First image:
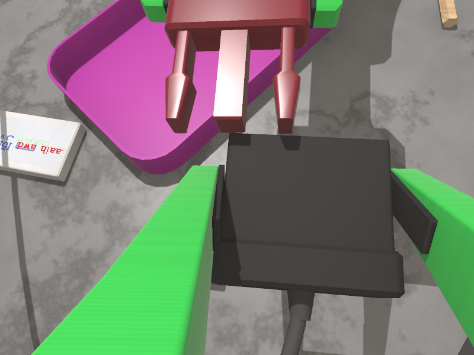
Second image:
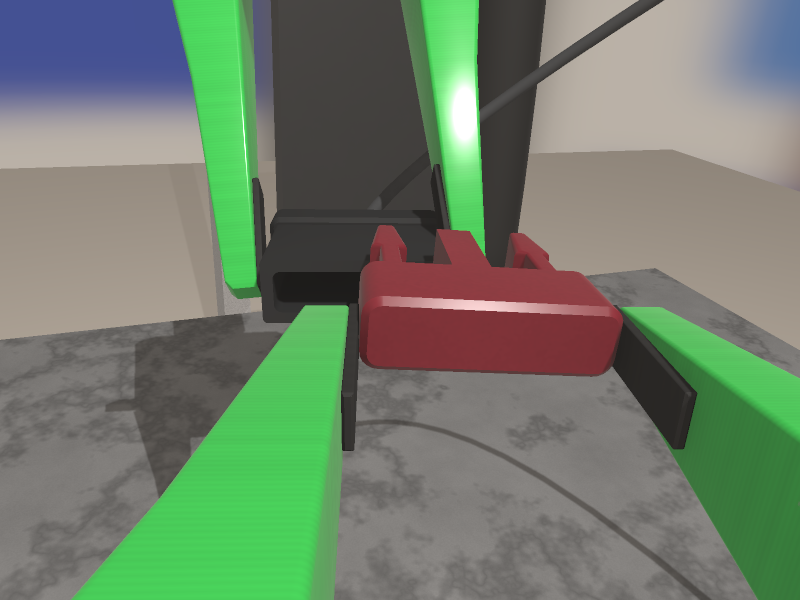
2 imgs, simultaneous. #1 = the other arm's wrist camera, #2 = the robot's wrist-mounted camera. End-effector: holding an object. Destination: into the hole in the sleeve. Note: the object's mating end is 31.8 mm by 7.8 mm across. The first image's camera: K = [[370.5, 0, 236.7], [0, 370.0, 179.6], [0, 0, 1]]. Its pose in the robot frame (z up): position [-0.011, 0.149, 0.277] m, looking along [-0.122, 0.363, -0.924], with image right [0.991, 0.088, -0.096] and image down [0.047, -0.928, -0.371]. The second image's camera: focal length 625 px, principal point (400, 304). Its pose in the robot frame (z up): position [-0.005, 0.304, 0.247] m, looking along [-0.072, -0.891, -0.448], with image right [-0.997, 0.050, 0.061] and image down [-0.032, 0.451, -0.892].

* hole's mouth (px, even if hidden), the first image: (305, 147)
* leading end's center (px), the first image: (229, 126)
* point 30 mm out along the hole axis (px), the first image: (308, 46)
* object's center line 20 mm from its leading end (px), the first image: (235, 53)
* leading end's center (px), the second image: (450, 248)
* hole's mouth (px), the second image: (356, 292)
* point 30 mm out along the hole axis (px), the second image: (354, 365)
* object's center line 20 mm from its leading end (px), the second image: (468, 286)
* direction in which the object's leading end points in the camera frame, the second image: [-0.07, -0.39, 0.92]
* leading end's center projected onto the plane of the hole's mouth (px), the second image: (450, 248)
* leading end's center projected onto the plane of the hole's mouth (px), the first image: (229, 127)
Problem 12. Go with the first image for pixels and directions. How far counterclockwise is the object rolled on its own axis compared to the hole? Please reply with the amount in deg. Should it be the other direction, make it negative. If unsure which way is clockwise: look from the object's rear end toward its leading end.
-3
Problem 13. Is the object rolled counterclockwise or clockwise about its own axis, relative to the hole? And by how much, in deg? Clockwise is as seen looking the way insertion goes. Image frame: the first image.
3° clockwise
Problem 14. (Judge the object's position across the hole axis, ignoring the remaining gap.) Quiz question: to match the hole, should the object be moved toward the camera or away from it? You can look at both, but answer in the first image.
Away from it
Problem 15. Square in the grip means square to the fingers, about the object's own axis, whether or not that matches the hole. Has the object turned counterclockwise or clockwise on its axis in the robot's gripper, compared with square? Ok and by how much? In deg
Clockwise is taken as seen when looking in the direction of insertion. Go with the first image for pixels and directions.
3° clockwise
